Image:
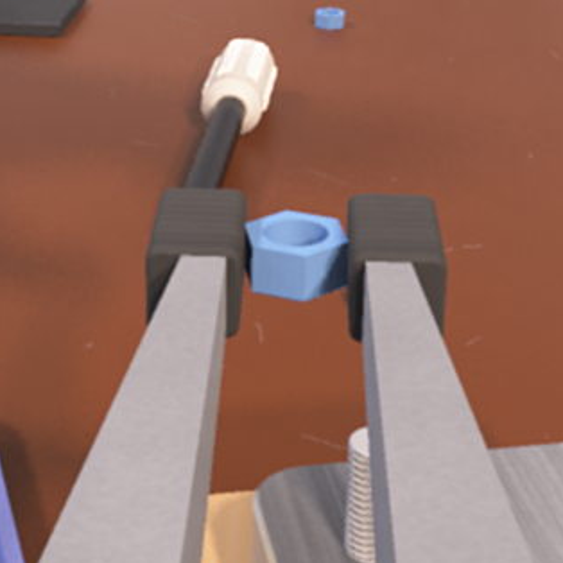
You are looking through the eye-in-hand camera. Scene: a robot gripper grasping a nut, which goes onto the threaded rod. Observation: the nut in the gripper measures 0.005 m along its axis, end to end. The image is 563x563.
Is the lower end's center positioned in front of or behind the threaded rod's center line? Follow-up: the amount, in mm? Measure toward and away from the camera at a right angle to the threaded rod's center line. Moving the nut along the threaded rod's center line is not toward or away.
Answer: 7 mm in front
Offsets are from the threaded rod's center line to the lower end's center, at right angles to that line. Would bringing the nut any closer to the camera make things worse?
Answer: Yes
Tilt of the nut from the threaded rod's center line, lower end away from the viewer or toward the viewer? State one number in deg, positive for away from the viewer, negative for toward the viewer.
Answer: -1.3
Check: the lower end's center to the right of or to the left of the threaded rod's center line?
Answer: left
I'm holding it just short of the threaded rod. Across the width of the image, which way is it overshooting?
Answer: To the left.
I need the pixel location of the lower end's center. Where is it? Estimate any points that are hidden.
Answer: (294, 278)
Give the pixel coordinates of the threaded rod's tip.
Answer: (375, 440)
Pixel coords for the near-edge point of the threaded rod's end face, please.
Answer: (375, 456)
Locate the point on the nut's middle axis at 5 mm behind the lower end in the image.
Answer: (295, 233)
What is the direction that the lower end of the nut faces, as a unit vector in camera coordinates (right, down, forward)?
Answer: [0.00, 0.95, 0.30]
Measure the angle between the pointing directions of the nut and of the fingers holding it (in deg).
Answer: 91.4
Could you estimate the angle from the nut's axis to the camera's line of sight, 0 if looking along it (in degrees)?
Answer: 64.0
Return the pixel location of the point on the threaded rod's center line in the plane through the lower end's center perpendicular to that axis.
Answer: (384, 253)
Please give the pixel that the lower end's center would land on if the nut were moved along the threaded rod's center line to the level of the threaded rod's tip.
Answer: (290, 471)
